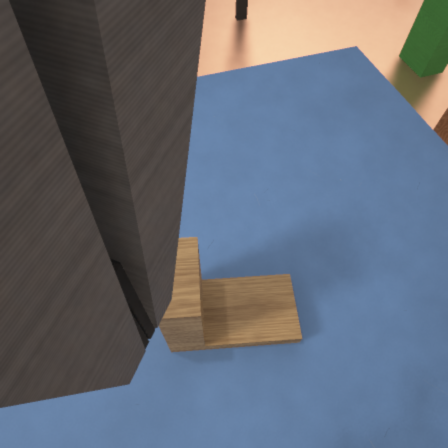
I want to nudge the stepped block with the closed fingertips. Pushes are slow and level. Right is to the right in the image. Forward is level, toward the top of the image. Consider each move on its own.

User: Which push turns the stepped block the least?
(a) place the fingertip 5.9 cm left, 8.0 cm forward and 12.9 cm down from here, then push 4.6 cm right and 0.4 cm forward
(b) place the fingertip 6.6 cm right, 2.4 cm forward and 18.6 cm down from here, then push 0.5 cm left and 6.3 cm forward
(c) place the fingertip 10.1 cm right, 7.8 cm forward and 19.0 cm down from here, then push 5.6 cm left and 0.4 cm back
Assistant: (c)

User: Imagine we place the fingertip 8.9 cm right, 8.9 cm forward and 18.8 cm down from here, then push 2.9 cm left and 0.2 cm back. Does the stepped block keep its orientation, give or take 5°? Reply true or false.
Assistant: true

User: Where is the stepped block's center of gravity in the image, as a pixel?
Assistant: (203, 302)

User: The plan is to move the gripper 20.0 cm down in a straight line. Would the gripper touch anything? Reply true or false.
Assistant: true
